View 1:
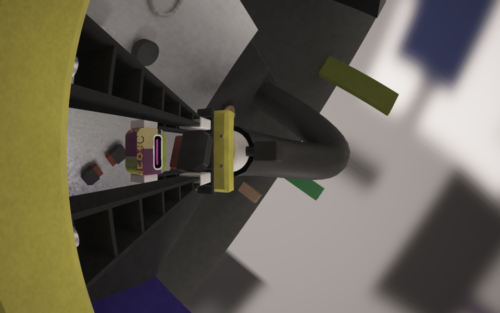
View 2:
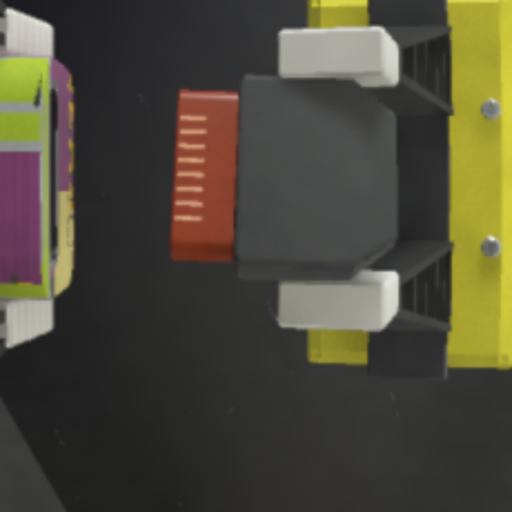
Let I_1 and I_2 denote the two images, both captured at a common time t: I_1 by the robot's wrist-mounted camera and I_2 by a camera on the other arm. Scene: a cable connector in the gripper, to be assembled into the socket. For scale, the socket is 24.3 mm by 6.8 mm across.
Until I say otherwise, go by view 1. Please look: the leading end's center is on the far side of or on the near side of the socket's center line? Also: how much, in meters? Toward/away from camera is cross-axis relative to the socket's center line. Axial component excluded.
0.0021 m to the far side
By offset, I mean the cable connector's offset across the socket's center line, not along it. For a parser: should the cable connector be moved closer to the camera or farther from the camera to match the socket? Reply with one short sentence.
It should be moved closer to the camera.
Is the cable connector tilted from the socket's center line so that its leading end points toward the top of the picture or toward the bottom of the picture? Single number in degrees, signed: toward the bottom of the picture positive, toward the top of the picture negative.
2
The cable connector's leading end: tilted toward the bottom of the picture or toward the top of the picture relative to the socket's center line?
Down
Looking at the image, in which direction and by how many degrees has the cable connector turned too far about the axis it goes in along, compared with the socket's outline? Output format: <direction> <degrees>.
clockwise 18
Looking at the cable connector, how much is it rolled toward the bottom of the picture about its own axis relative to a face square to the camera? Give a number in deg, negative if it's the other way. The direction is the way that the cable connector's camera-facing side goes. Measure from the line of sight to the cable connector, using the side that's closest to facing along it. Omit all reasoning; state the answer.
-19
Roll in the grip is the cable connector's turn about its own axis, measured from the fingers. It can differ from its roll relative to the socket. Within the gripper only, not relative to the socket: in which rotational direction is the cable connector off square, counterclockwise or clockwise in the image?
Clockwise
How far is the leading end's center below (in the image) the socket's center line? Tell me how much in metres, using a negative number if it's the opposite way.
0.0000
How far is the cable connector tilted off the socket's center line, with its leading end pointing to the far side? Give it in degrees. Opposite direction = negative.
-1
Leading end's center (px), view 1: (175, 152)
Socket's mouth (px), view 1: (157, 152)
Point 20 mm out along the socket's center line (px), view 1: (175, 152)
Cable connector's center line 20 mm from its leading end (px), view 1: (196, 151)
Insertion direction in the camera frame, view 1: [-0.88, -0.01, 0.47]
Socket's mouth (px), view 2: (53, 174)
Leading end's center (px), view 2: (175, 173)
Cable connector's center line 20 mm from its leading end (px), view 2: (320, 178)
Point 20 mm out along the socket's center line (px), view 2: (195, 174)
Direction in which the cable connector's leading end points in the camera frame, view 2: [-1.00, -0.03, 0.04]
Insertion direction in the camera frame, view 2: [-1.00, 0.00, 0.01]
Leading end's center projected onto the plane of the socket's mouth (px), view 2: (51, 173)
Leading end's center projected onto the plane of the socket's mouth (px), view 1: (159, 152)
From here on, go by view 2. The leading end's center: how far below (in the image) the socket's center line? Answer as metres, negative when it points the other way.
0.0000
